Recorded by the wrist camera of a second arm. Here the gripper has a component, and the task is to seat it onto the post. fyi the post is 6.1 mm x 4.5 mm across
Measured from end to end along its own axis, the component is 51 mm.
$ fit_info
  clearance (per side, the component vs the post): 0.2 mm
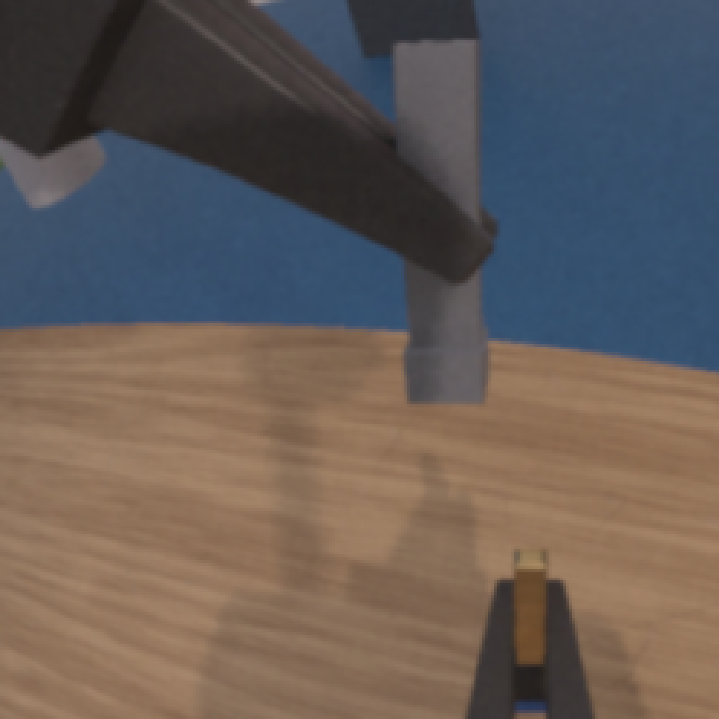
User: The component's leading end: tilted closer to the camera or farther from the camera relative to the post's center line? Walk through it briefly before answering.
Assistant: If it were straight, the component would be seen about 48° from end-on
It's seen about 61° from end-on
Its back end leans 61 - 48 = 13° farther from the camera, so its leading end points closer to the camera
So: Closer

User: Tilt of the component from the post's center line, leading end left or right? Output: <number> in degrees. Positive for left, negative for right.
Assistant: 2

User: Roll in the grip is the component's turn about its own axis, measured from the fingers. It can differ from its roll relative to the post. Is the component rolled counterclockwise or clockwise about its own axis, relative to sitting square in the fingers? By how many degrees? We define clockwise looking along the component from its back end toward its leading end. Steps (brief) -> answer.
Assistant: Across its leading end, its midline runs from [411, 389] to [487, 389]
Square in the fingers, that would run from [411, 389] to [487, 389]
So it's rolled about 0°
So: 0 degrees

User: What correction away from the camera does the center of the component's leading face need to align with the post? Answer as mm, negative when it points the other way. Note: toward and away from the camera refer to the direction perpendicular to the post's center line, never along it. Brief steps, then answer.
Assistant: Leading end at [449, 389], post at [529, 555]
Gap along the axis ≈ 33.8 mm
Pushed straight on, it lands at [465, 522]
Its miss has a component of 37.8 px farther from the camera
Scale that way ≈ 4.41 px/mm
Offset = 37.8 / 4.41 = 8.6 mm
So: -8.6
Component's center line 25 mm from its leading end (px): [442, 231]
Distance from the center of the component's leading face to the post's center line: 14.4 mm
